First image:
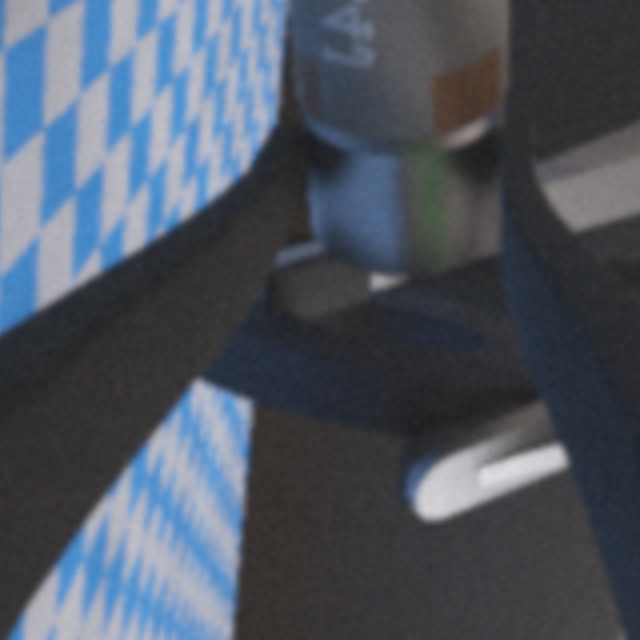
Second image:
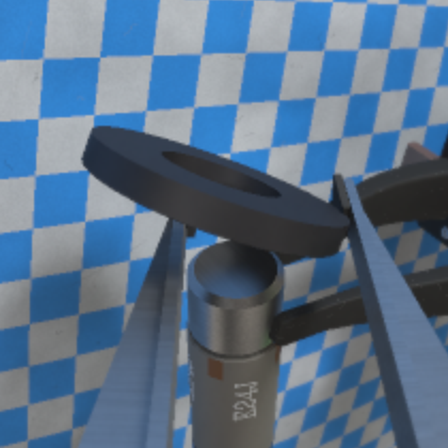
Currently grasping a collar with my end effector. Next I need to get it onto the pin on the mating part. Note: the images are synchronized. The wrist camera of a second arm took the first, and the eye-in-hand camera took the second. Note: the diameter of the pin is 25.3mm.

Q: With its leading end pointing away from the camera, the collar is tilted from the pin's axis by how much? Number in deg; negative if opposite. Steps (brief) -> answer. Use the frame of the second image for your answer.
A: If it were straight, the collar would be seen about 51° from end-on
It's seen about 79° from end-on
Its rear end leans 79 - 51 = 28° away from the camera, so its leading end points toward the camera
=> -28
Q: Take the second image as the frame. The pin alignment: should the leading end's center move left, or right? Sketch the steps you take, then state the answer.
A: Leading end at [211, 202], pin at [235, 268]
Gap along the axis ≈ 21.4 mm
Pushed straight on, it lands at [211, 267]
Its miss has a component of 24.1 px left
Scale that way ≈ 3.94 px/mm
Offset = 24.1 / 3.94 = 6.1 mm
=> right
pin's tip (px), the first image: [408, 226]
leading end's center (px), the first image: [390, 322]
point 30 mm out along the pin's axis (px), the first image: [415, 390]
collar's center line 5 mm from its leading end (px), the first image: [384, 356]
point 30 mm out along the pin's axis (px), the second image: [237, 174]
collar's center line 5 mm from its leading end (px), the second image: [218, 183]
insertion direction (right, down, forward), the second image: [0.00, 0.88, 0.48]
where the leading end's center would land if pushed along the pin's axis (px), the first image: [383, 204]
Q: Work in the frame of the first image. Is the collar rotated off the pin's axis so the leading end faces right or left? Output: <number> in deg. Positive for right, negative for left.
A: 14
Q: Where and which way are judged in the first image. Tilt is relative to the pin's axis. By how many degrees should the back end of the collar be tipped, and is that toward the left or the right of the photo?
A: 14°, toward the right.
